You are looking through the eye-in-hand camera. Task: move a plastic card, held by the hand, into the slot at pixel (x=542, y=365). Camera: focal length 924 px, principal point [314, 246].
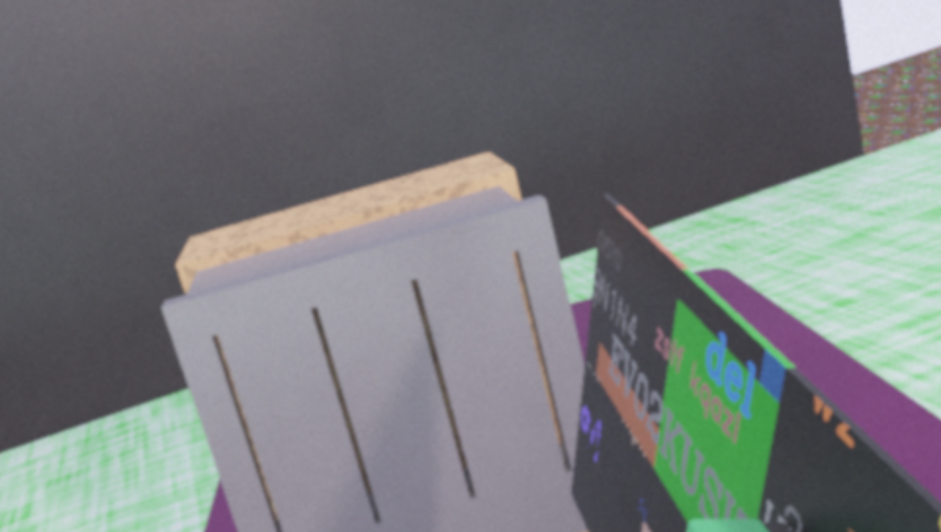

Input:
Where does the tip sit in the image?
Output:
[588, 352]
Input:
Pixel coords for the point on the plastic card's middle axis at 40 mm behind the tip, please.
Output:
[678, 494]
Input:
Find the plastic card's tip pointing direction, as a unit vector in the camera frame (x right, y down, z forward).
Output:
[0.00, -0.33, 0.94]
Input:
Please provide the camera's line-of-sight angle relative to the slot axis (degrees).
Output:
25°
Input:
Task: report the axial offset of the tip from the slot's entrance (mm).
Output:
50.9 mm
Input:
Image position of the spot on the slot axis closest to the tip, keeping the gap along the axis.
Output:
[618, 472]
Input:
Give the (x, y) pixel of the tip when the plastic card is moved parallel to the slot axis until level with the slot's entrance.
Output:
[517, 271]
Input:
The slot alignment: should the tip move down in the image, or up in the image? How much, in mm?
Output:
down, 21.6 mm
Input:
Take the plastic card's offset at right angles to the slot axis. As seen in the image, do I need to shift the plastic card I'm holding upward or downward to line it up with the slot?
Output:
downward
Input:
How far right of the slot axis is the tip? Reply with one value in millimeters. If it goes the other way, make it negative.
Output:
-6.7
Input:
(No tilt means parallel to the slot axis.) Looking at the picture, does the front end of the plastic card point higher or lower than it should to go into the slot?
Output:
higher
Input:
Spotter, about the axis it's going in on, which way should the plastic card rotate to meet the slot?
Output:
Counterclockwise
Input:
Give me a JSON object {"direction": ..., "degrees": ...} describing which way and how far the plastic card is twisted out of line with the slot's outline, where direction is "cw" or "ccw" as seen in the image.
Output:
{"direction": "cw", "degrees": 16}
